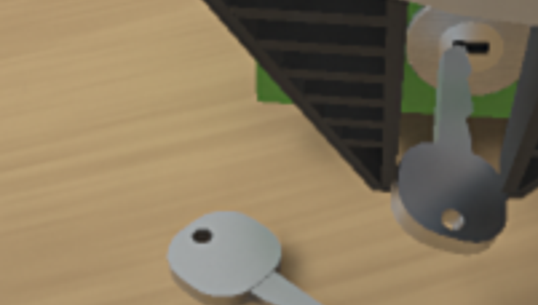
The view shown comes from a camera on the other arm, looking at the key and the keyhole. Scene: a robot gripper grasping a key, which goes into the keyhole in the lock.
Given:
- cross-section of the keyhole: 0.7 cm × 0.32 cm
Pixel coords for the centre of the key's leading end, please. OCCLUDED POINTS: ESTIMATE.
(458, 50)
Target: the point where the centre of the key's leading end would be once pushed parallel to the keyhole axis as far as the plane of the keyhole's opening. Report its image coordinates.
(458, 47)
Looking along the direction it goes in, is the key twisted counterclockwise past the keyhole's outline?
No.
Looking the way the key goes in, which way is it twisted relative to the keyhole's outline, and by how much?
Clockwise, 18°
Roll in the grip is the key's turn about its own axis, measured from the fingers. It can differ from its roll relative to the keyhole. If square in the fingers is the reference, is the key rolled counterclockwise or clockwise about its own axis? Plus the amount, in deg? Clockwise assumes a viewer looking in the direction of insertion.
Clockwise, 18 degrees
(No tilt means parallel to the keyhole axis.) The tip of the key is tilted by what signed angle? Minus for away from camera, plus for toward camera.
+4°
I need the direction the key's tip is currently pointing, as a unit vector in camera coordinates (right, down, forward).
[0.12, -0.60, 0.79]
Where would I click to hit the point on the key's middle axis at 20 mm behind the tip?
(453, 127)
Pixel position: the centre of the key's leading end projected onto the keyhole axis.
(470, 50)
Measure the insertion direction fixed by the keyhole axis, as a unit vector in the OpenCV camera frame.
[0.10, -0.55, 0.83]
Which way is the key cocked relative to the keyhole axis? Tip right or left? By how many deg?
Right, 2 degrees
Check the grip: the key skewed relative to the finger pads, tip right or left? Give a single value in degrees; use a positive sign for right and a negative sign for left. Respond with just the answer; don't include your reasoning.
2
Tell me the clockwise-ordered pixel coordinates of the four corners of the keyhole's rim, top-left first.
(453, 39), (490, 42), (488, 55), (451, 53)
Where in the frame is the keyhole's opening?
(470, 47)
